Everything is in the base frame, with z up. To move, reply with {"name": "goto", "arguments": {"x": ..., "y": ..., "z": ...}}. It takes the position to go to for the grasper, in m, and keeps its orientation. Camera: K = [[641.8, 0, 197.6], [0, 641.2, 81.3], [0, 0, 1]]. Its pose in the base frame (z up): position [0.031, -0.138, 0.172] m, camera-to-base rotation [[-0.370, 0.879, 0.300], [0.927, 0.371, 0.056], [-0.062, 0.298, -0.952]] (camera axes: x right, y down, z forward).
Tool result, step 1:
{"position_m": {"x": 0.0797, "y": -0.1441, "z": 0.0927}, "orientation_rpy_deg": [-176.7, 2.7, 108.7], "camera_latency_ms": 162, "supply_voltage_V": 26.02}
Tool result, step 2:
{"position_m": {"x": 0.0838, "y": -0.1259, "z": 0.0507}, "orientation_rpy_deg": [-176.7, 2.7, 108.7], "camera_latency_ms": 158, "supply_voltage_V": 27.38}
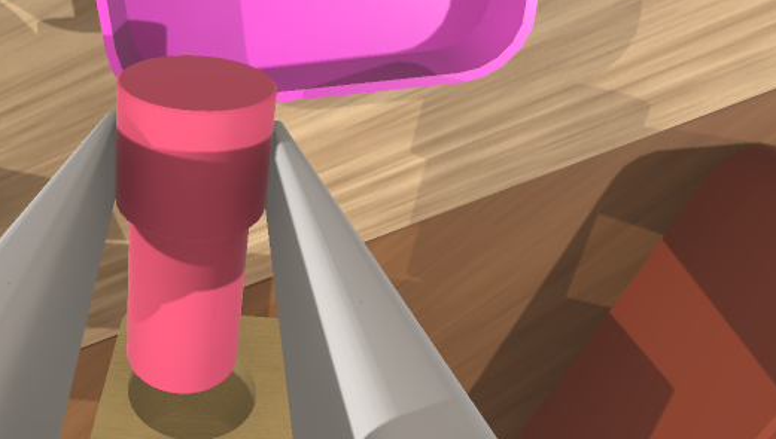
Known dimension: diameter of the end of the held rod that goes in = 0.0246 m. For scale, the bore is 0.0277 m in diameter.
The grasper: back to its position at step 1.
{"name": "goto", "arguments": {"x": 0.0797, "y": -0.1441, "z": 0.0927}}

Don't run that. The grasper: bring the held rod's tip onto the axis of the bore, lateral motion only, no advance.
{"name": "goto", "arguments": {"x": 0.0829, "y": -0.1232, "z": 0.0570}}

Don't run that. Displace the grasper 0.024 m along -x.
{"name": "goto", "arguments": {"x": 0.0598, "y": -0.1259, "z": 0.0507}}
